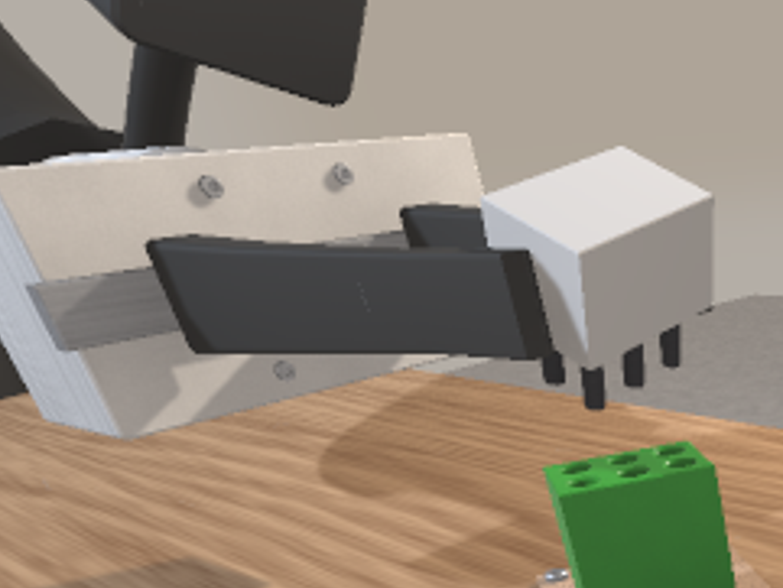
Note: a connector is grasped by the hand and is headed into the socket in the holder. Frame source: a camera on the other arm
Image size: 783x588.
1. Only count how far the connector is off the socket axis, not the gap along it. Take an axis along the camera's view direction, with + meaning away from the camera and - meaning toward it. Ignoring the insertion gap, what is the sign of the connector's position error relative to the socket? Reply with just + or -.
-

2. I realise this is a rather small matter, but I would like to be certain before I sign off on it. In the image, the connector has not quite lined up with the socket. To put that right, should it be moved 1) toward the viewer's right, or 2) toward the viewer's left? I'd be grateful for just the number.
2

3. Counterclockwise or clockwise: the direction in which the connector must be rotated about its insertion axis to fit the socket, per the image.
clockwise

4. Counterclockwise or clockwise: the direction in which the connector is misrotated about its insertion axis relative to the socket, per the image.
counterclockwise

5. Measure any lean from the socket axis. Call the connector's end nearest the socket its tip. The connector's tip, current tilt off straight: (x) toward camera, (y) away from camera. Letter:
y

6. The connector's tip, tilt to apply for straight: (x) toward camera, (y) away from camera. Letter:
x

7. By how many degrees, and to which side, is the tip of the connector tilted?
7° to the left

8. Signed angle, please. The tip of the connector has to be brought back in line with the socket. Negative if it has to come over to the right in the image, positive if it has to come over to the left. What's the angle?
-7°
